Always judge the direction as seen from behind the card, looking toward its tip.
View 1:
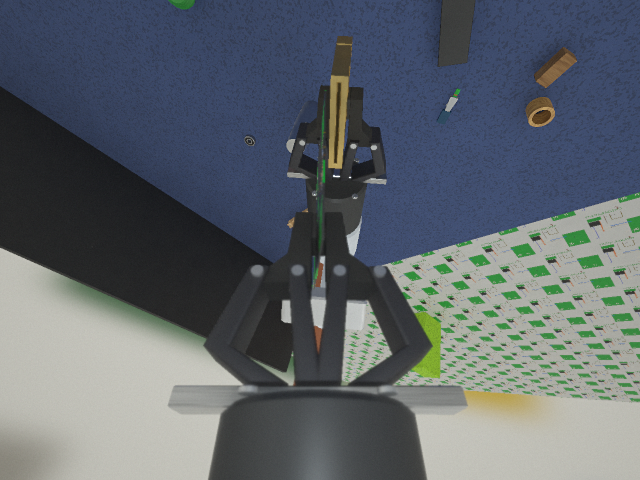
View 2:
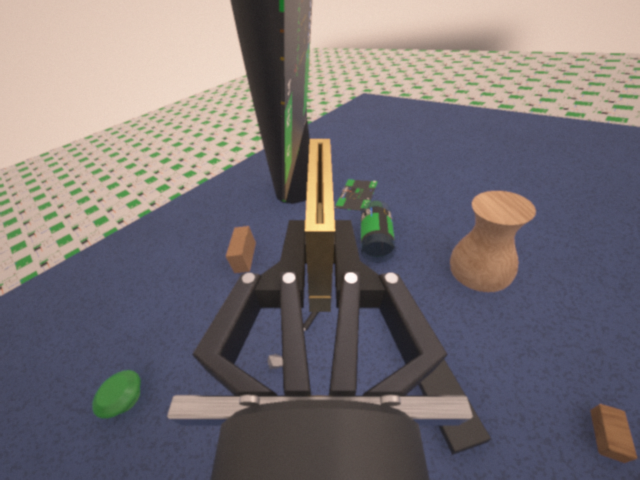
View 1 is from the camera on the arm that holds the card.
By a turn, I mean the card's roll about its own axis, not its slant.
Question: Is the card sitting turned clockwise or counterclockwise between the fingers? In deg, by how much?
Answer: clockwise, 4°
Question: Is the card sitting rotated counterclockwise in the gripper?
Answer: no
